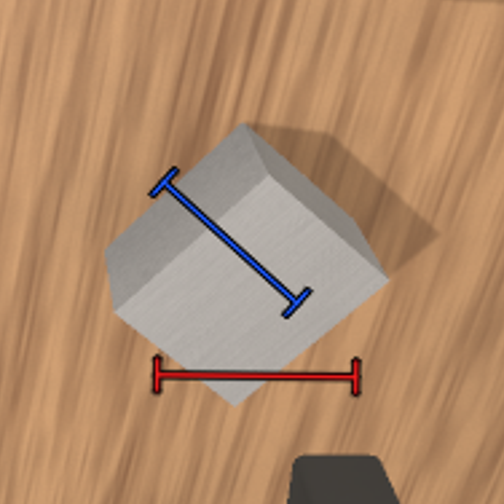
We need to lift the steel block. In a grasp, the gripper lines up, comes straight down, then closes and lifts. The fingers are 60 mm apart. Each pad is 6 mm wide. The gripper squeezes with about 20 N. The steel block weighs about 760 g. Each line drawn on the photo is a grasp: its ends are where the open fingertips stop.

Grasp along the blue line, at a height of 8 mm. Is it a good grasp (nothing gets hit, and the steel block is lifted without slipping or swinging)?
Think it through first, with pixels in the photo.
Open fingertips: (163, 182) and (296, 302)
Way in: clear.
The fingers overlap it by 26 mm from their tips.
Width at the pads: 49 mm
Once gripped, the pads press on it head-on.
Weight: about 760 g
Center of mass: (239, 264), 1 mm horizontally from the middle of where it's gripped
The pads can hold that.
Answer: Yes
